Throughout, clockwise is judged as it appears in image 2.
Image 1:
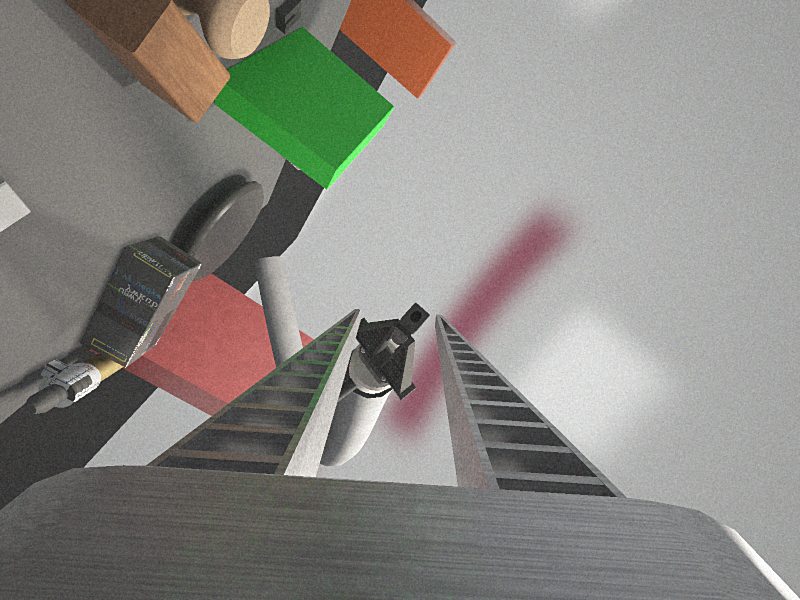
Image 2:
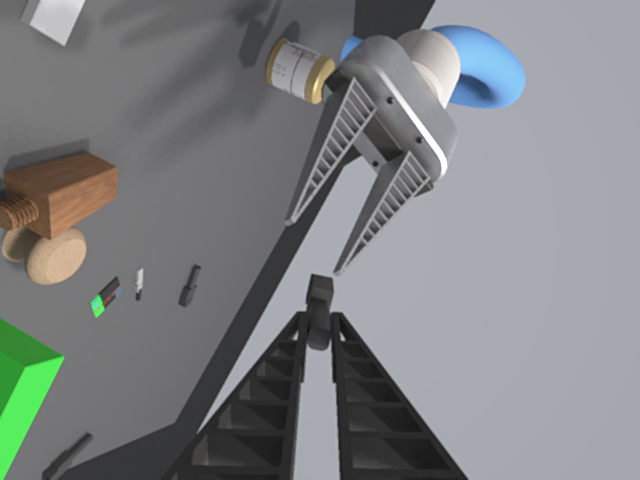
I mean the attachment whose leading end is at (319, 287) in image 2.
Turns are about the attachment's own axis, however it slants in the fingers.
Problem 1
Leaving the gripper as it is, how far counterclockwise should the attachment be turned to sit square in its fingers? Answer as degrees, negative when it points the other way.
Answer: 11
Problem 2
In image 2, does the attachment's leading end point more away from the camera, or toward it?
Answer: Away
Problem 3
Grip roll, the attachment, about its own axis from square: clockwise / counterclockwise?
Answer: Clockwise
